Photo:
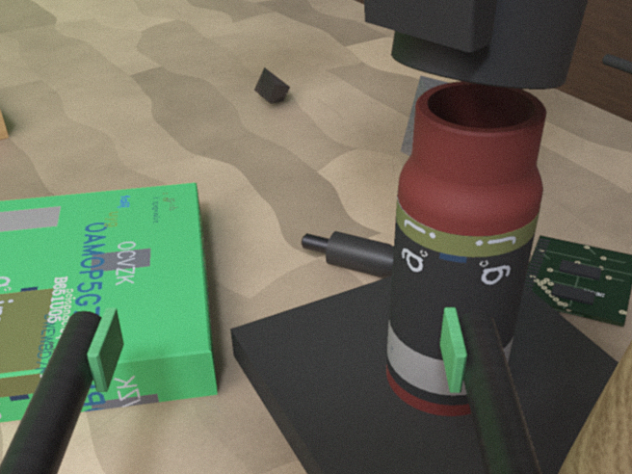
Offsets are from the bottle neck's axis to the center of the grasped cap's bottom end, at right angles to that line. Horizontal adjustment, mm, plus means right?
1.7 mm
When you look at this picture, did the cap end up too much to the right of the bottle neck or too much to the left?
left
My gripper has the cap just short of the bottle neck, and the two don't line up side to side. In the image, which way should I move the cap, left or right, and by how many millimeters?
Right, 1.7 mm
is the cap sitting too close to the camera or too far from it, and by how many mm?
too close to the camera, 9.9 mm
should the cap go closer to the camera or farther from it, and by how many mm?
farther from the camera, 9.9 mm
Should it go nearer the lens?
No
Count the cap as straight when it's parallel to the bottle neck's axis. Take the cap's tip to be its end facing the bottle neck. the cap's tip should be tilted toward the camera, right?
no
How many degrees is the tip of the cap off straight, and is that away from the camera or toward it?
12.2°, toward the camera
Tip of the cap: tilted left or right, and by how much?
Left by 5.3°
